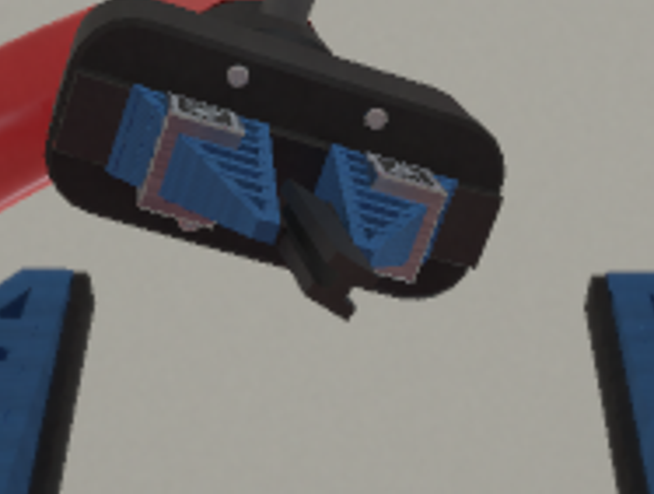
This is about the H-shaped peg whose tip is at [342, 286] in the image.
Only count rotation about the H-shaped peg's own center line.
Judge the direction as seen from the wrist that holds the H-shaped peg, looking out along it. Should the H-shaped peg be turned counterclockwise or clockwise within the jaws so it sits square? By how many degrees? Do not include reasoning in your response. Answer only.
clockwise, 18°
